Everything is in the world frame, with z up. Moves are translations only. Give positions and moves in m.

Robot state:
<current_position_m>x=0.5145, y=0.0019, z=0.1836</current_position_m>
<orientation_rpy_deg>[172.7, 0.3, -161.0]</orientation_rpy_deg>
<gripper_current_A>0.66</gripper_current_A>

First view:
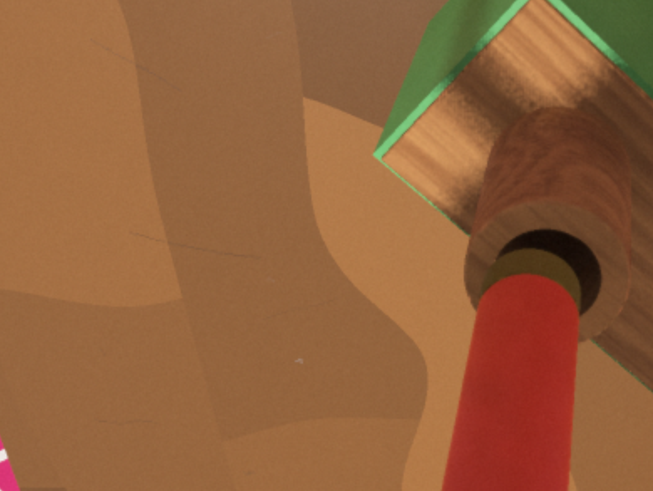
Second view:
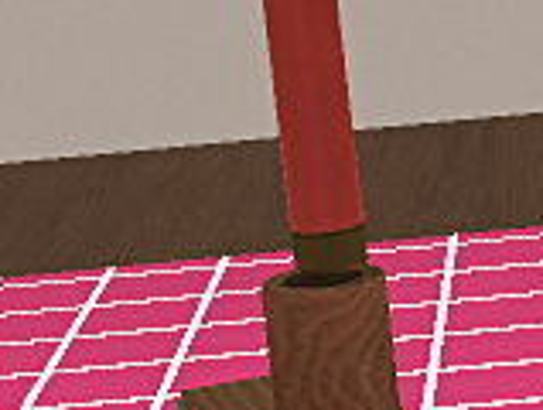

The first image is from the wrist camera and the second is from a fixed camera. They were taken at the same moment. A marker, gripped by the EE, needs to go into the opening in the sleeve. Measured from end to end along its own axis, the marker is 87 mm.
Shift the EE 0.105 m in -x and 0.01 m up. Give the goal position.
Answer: x=0.4095, y=0.0019, z=0.1936
